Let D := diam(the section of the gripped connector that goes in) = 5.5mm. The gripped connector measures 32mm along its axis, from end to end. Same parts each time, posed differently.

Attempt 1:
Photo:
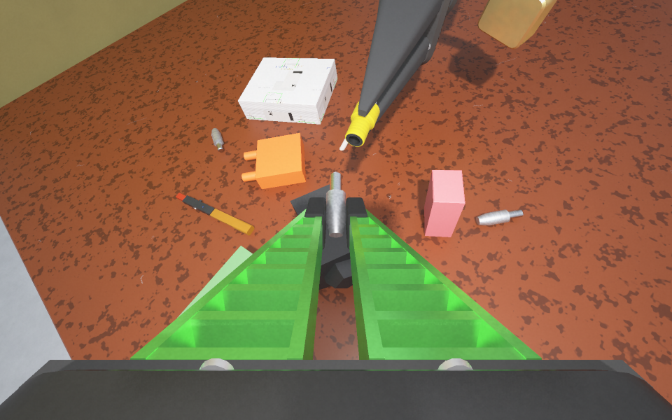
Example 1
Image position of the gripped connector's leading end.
(335,174)
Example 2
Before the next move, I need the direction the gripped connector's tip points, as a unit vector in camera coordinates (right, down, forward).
[0.00, -0.90, 0.43]

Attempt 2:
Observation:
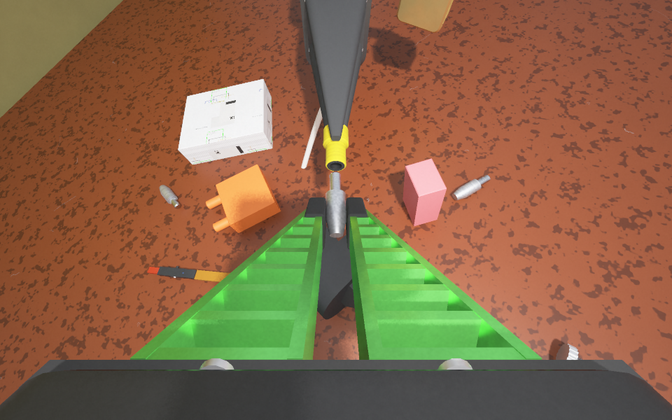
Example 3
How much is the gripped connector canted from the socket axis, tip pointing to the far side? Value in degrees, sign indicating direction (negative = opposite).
-1
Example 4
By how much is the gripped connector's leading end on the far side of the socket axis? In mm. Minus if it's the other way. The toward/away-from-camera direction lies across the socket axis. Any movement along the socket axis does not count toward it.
-5.4
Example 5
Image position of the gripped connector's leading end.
(335,173)
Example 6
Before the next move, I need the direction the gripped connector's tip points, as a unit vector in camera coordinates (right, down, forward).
[-0.02, -0.91, 0.42]

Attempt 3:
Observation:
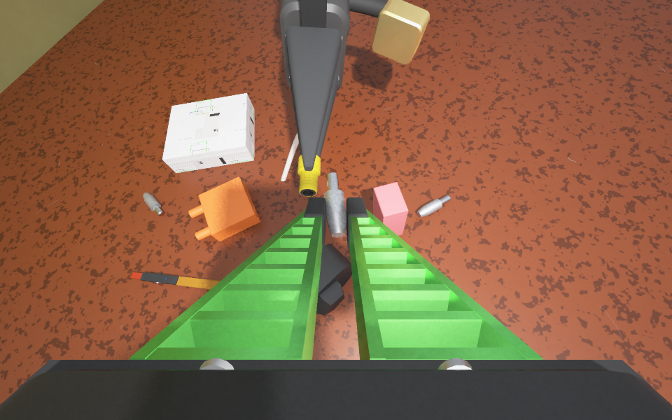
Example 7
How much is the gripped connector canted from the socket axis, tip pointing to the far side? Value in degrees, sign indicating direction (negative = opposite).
+1
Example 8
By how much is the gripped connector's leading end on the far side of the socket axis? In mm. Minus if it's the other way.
-29.8
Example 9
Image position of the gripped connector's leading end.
(331,174)
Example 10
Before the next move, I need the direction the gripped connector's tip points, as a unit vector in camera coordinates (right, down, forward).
[-0.10, -0.90, 0.43]

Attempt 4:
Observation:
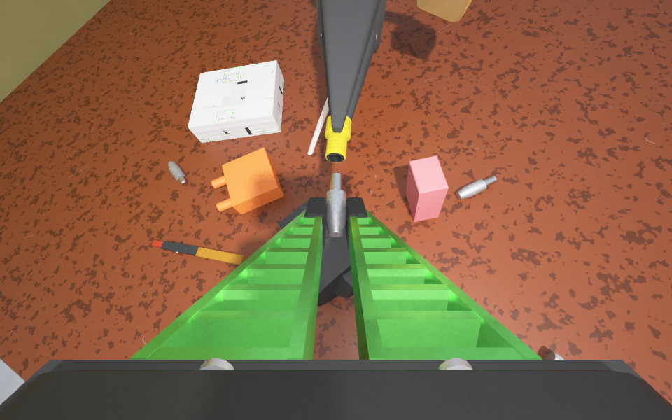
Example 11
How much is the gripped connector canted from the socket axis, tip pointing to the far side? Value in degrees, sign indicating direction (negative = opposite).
+4
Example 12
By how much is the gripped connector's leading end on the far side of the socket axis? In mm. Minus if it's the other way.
-3.1
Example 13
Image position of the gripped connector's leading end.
(336,174)
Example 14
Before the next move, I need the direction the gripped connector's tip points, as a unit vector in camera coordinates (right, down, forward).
[0.01, -0.89, 0.45]
